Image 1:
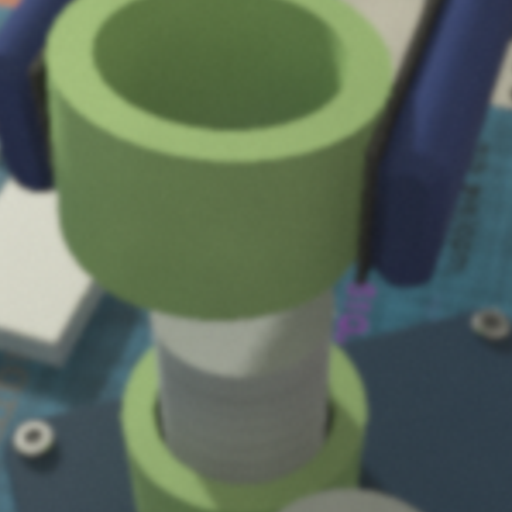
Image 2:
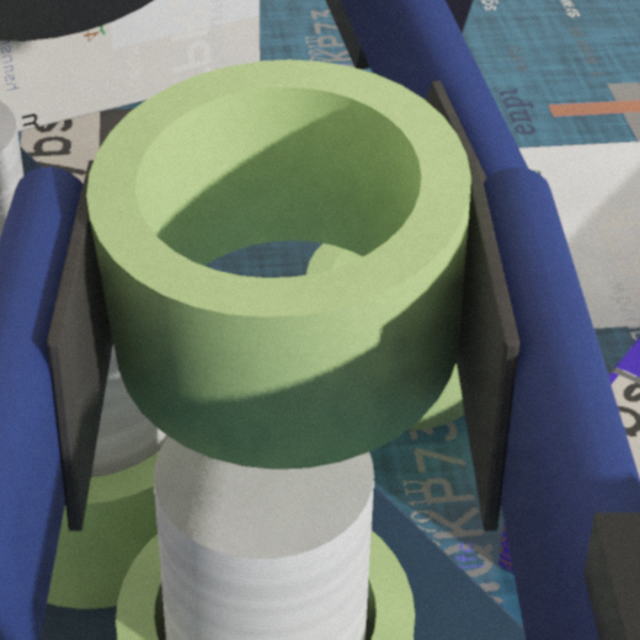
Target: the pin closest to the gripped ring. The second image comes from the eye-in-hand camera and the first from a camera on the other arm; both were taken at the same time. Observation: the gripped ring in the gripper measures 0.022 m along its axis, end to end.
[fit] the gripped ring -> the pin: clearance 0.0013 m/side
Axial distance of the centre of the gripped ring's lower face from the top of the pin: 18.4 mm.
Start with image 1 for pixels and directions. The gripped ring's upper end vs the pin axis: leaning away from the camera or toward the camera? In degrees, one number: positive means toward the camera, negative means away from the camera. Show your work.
If it were straight, the gripped ring would be seen about 44° from end-on
It's seen about 50° from end-on
Its upper end leans 50 - 44 = 6° away from the camera, so its bottom points toward the camera
=> -6

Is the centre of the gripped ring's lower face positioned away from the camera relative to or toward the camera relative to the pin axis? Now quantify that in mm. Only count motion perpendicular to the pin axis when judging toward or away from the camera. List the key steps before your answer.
Image 1: bottom at (212, 213), pin at (242, 301)
Image 2: bottom at (287, 330), pin at (263, 471)
Let g be the gap along the axis, d the offset away from image 1's camera, and s the offset to the right in image 1
s ≈ -3.5 mm
In image 1 it looks 10.5 mm out along the axis: 0.64 g + 0.76 d + 0.01 s = 10.5
In image 2 it looks 14.6 mm out along the axis: 0.68 g - 0.69 d - 0.26 s = 14.6
Solving: g = 18.4 mm, d = -1.7 mm
=> Toward, 1.7 mm

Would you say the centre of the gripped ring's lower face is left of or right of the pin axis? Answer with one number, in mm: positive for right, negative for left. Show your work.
Bottom at (212, 213), pin at (242, 301)
Gap along the axis ≈ 18.4 mm
Pushed straight on, it lands at (216, 312)
Its miss has a component of 26.3 px left
Scale that way ≈ 7.53 px/mm
Offset = 26.3 / 7.53 = 3.5 mm
=> -3.5

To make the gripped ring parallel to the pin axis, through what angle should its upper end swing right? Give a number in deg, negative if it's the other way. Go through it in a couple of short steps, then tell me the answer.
Bottom at (212, 213)
20 mm back along its center line: (220, 69)
If it were straight, that would be at (205, 79)
The difference has a component of 15.0 px right
At about 9.41 px/mm, that's 15.0 / 9.41 = 1.6 mm
Its upper end leans asin(1.6 / 20) = 5° that way, so its bottom points left
=> -5
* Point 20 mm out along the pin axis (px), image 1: (240, 192)
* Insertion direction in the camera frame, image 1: [0.00, 0.60, 0.80]
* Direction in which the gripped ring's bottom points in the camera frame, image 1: [-0.08, 0.67, 0.74]
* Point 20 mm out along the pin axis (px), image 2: (262, 337)
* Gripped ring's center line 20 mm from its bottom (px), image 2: (279, 190)
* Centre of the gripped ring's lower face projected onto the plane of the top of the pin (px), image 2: (286, 452)
